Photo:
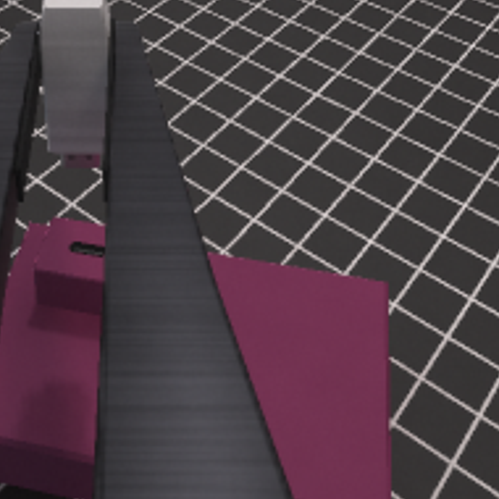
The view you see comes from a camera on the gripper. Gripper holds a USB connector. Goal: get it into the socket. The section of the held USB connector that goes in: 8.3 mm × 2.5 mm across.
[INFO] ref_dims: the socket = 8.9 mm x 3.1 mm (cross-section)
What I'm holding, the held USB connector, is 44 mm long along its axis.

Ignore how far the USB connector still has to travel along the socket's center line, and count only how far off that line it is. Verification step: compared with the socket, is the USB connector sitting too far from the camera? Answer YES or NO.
NO
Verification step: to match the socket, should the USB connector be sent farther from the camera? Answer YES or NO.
YES
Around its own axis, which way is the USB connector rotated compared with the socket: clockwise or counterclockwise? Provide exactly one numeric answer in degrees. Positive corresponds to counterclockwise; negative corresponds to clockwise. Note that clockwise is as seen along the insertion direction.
+11.8
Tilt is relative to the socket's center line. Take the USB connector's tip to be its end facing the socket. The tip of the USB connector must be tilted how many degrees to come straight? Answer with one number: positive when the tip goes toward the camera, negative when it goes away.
+3.9°
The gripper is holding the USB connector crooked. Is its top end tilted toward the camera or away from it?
toward
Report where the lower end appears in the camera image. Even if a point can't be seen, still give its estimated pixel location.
[81, 163]
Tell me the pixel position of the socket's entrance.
[88, 249]
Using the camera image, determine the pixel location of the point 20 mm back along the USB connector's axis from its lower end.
[77, 93]
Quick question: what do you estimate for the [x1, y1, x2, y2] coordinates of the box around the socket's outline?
[68, 241, 107, 256]
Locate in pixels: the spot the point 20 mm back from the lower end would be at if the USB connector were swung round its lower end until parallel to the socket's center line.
[77, 88]
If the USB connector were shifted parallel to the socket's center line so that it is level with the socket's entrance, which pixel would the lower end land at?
[85, 259]
